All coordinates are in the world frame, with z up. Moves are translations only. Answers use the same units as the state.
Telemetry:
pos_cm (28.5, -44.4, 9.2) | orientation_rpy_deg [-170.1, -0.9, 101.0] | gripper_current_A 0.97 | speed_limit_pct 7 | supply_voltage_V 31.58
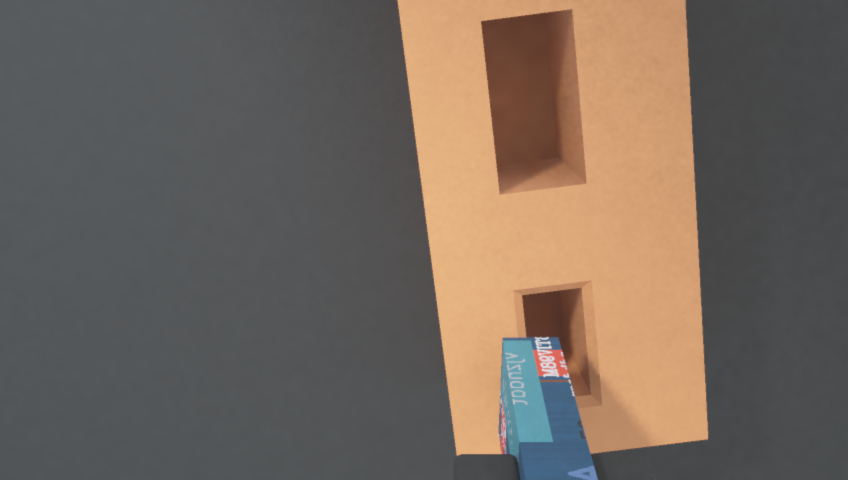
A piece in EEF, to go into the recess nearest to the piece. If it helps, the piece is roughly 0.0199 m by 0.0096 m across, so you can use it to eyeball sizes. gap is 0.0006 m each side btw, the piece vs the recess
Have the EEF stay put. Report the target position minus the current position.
(0.0, 0.0, 0.0)
